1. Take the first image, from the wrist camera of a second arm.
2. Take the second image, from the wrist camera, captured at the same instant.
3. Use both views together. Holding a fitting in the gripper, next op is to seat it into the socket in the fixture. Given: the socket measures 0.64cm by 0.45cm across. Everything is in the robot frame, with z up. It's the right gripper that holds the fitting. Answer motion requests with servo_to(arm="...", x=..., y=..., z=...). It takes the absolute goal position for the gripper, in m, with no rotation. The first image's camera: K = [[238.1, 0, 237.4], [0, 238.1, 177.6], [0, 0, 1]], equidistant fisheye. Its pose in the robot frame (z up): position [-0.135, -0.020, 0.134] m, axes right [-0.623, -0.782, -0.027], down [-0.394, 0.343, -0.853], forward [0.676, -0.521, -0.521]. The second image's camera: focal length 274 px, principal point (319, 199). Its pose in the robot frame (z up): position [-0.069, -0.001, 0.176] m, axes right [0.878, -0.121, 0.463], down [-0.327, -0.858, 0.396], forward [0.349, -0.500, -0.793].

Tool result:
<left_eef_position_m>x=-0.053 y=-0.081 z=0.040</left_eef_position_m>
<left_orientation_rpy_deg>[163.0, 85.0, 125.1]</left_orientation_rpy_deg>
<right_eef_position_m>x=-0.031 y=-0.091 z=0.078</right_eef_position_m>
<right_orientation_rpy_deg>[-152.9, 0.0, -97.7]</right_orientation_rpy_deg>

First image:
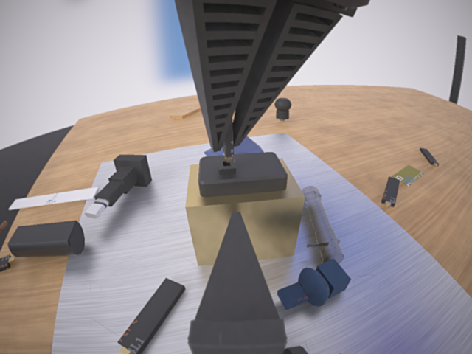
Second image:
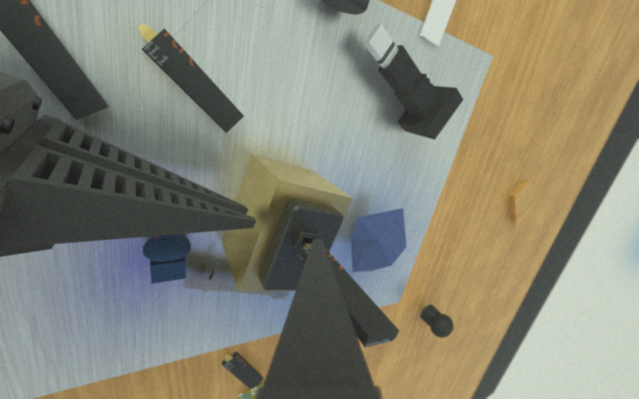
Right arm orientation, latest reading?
[-152.9, 0.0, -97.7]
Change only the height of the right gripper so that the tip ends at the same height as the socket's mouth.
servo_to(arm="right", x=-0.031, y=-0.091, z=0.076)
